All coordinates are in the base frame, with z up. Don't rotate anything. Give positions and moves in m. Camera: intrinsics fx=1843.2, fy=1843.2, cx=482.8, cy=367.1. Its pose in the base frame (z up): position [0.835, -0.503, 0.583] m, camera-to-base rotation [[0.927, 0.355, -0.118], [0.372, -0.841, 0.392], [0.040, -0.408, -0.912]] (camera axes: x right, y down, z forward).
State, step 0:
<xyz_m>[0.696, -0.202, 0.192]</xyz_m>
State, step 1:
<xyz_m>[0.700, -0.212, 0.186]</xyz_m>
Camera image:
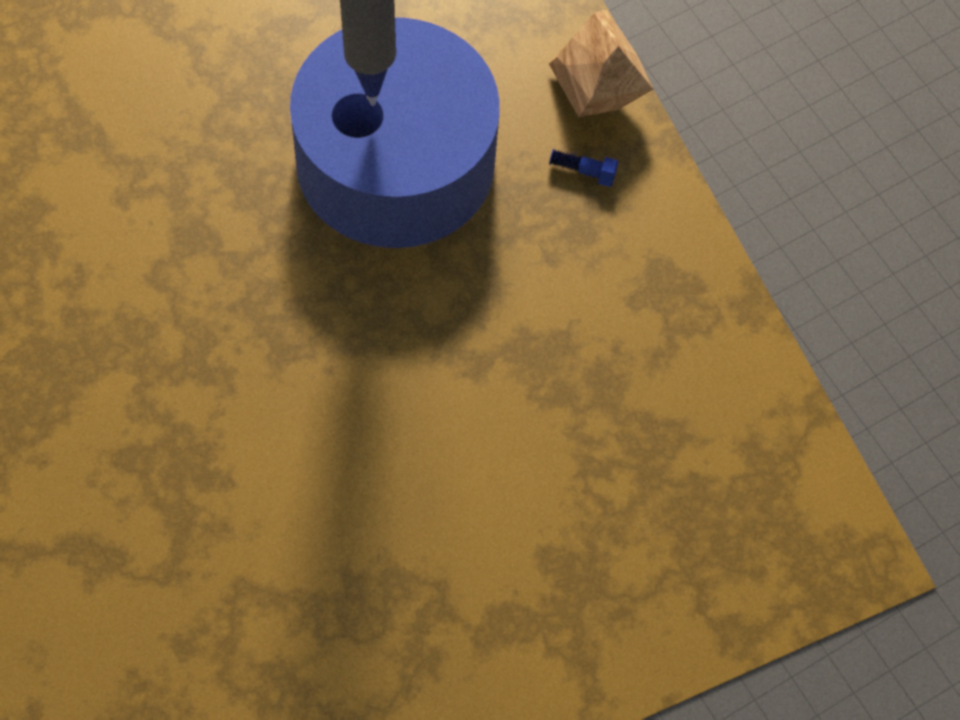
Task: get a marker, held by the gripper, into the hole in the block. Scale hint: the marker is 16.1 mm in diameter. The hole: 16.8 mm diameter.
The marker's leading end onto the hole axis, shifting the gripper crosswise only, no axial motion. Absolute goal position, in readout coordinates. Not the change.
[0.695, -0.214, 0.186]
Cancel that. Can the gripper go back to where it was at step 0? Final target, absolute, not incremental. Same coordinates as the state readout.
[0.696, -0.202, 0.192]
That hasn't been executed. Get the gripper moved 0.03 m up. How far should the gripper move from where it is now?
[0.000, 0.000, 0.030]
